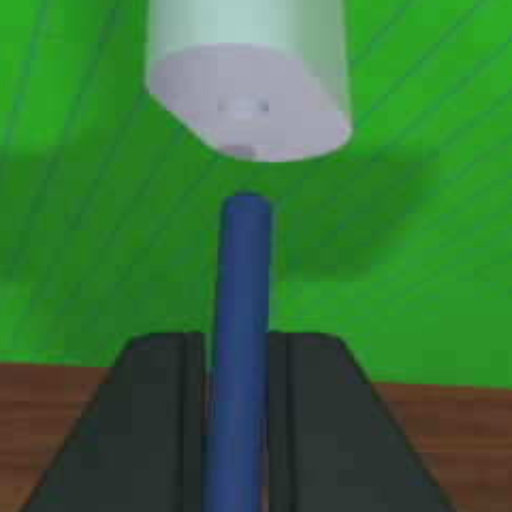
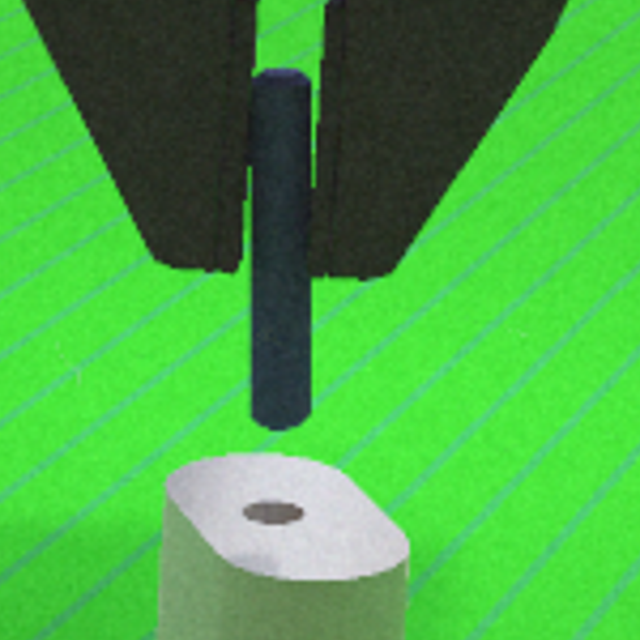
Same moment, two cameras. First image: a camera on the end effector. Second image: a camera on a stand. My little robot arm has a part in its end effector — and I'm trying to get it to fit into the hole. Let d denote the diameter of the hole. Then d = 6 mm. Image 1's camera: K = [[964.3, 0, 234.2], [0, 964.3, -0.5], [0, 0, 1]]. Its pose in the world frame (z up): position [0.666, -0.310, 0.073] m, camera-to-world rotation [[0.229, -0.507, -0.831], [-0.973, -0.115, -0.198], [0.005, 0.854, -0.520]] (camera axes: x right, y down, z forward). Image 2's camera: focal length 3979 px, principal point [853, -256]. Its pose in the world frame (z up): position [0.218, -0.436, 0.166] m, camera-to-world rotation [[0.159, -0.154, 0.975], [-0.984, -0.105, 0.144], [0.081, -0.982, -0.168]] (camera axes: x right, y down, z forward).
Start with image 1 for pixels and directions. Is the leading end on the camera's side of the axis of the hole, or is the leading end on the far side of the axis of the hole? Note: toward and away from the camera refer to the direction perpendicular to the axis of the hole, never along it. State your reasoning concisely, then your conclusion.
Image 1: leading end at [246, 198], hole at [243, 108]
Image 2: leading end at [280, 425], hole at [273, 512]
Let g be the gap along the axis, d the offset away from image 1's camera, and s the offset to the right in image 1
s ≈ 0.3 mm
In image 1 it looks 10.0 mm out along the axis: 0.91 g + 0.42 d = 10.0
In image 2 it looks 8.1 mm out along the axis: 0.93 g - 0.36 d - 0.01 s = 8.1
Solving: g = 9.8 mm, d = 2.7 mm
Final answer: Far side
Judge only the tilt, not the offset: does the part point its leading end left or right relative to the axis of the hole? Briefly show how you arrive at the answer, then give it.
Leading end at [246, 198]
30 mm back along its center line: [231, 493]
If it were straight, that would be at [250, 497]
The difference has a component of 18.4 px left
At about 10.5 px/mm, that's 18.4 / 10.5 = 1.8 mm
Its tail end leans asin(1.8 / 30) = 3° that way, so its leading end points right
Final answer: Right
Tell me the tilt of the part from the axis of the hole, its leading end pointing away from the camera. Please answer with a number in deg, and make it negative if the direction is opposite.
5
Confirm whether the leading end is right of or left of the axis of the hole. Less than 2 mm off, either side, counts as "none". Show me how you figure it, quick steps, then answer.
Leading end at [246, 198], hole at [243, 108]
Gap along the axis ≈ 9.8 mm
Pushed straight in, it lands at [245, 118]
Its miss has a component of 2.4 px right
Scale that way ≈ 8.58 px/mm
Offset = 2.4 / 8.58 = 0.3 mm
Final answer: none
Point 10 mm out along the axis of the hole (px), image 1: [244, 191]
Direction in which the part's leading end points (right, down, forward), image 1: [0.05, -0.81, 0.59]
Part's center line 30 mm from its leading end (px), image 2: [281, 109]
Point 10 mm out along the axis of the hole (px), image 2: [279, 412]
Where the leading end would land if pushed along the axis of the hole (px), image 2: [274, 523]
